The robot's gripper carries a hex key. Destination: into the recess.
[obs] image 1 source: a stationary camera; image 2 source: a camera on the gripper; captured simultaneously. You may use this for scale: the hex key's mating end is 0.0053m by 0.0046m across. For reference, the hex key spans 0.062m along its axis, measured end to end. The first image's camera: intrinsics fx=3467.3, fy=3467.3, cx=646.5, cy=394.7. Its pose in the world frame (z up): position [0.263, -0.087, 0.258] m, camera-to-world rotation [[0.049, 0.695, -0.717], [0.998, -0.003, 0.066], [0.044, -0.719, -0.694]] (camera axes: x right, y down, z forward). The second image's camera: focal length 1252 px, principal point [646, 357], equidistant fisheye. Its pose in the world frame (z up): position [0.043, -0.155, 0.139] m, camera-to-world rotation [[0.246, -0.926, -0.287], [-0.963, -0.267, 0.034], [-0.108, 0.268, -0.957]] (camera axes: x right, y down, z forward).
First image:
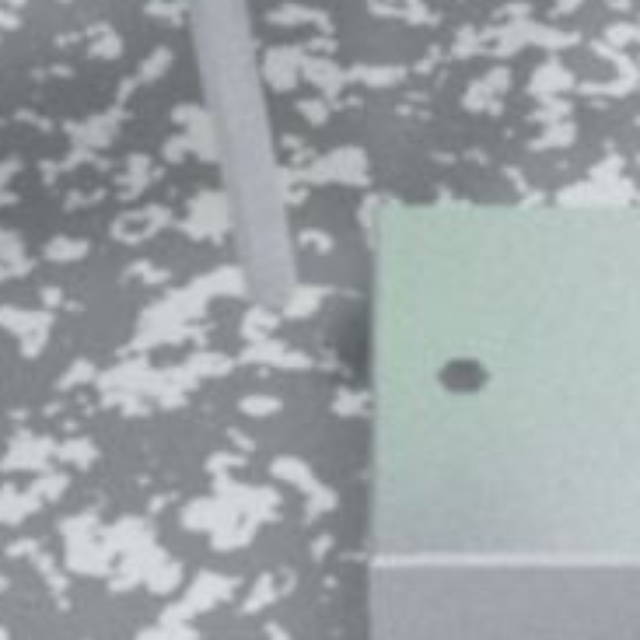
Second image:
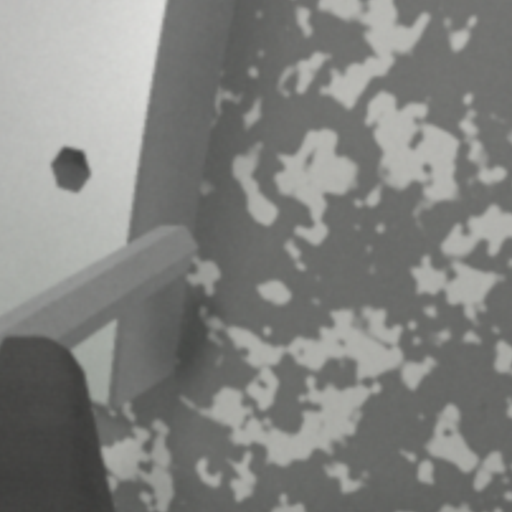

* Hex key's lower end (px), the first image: [272, 294]
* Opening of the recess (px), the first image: [463, 375]
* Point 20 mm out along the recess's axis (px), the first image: [464, 226]
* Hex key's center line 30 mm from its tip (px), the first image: [226, 58]
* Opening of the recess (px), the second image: [70, 169]
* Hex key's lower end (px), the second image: [175, 246]
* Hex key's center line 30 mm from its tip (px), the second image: [47, 326]
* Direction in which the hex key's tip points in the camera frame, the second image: [0.00, -0.29, 0.96]
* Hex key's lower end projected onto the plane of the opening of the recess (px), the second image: [212, 231]
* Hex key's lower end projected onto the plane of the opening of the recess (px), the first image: [275, 358]
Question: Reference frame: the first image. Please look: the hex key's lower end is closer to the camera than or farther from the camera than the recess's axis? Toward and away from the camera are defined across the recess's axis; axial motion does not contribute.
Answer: Farther
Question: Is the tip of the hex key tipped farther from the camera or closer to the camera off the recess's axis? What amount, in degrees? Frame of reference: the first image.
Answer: 0°
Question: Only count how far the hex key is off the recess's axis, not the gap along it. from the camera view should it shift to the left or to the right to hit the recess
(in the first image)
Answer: to the right
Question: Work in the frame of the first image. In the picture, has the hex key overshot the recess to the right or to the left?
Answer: It has overshot to the left.
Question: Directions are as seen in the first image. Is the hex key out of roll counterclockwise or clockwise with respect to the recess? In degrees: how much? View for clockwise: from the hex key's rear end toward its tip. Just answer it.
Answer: Counterclockwise, 14°
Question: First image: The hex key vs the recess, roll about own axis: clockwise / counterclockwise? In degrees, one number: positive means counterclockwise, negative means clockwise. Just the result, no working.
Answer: 14
